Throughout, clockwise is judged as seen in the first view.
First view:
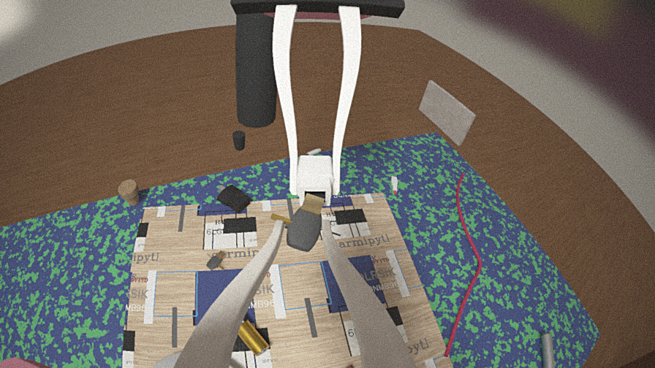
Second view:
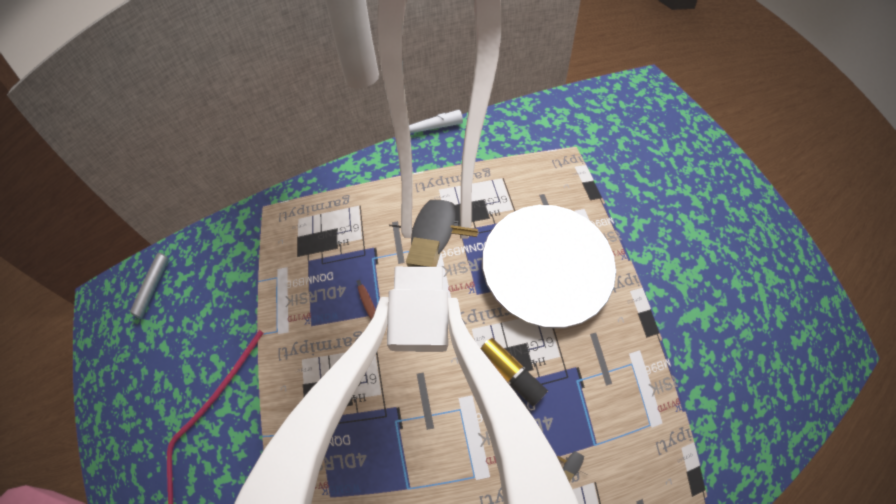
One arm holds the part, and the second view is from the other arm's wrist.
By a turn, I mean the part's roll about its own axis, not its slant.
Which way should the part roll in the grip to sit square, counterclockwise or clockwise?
Counterclockwise

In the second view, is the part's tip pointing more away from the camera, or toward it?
Toward
